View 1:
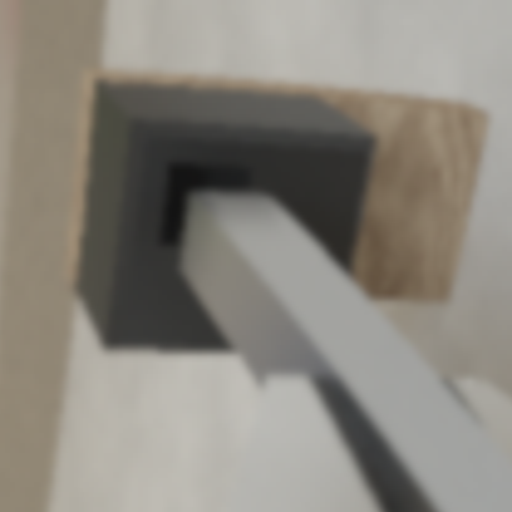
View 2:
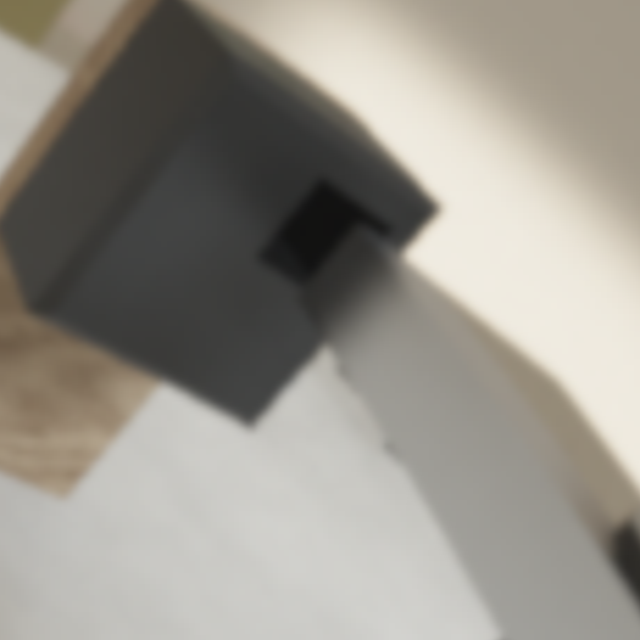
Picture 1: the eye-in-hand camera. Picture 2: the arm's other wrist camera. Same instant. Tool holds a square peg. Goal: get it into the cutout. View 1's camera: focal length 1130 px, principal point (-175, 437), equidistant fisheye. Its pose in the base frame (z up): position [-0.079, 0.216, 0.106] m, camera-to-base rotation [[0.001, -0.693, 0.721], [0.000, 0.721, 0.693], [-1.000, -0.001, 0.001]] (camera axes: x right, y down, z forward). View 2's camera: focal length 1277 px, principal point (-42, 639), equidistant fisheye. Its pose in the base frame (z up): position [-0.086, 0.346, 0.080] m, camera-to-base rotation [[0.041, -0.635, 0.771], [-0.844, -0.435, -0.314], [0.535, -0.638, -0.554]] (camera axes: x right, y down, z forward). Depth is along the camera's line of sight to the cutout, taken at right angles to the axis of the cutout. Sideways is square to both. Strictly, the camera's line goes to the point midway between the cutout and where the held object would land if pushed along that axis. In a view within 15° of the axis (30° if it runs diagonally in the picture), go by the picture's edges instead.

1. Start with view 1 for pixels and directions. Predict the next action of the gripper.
It's lined up and straight, so guide it straight in.
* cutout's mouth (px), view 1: (205, 206)
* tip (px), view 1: (224, 232)
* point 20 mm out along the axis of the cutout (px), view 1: (256, 266)
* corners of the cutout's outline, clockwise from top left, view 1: (168, 162), (252, 166), (240, 249), (158, 246)
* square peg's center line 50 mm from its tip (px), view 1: (392, 447)
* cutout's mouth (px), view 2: (325, 242)
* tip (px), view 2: (361, 284)
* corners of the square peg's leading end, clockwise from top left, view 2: (359, 223), (424, 270), (362, 341), (295, 298)
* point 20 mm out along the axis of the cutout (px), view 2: (398, 344)
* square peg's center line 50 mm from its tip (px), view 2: (595, 634)
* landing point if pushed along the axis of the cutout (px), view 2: (327, 239)
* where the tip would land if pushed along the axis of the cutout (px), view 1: (202, 206)

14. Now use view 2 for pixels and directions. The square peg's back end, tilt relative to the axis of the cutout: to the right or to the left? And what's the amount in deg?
right, 0.1°
